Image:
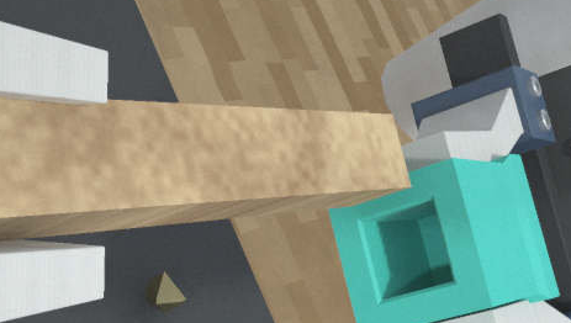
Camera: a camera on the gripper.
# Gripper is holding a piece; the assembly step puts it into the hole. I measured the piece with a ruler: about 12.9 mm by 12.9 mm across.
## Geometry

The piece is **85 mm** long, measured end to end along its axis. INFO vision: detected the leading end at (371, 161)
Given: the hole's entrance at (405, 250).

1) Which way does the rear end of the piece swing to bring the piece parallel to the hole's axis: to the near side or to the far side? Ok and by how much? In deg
6 degrees to the near side

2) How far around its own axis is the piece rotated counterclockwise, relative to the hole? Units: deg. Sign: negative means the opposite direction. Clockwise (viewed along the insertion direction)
-1

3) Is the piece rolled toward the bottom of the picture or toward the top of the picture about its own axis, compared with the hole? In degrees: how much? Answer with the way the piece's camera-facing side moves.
1 degree down

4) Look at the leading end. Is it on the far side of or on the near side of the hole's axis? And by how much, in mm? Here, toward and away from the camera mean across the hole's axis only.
5 mm to the far side

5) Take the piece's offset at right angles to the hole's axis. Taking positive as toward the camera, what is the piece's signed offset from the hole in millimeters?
-5 mm
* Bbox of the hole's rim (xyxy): [360, 199, 452, 300]
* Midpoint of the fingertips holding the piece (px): (45, 173)
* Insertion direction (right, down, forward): [0.48, 0.01, 0.88]
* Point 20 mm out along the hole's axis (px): (348, 257)
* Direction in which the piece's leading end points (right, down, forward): [0.57, -0.04, 0.82]
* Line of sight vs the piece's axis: 34 degrees
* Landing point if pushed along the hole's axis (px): (380, 161)
